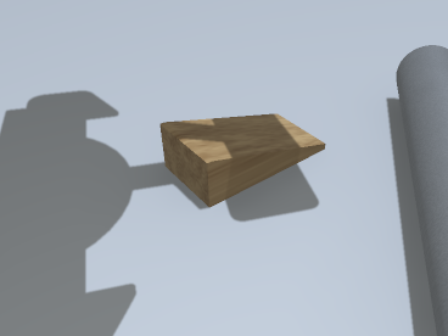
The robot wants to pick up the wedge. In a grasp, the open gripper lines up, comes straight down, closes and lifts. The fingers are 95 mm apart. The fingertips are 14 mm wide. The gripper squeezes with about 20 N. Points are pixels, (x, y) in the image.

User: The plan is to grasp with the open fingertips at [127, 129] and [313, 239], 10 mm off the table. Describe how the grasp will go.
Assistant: It's held firmly, and lifts cleanly.
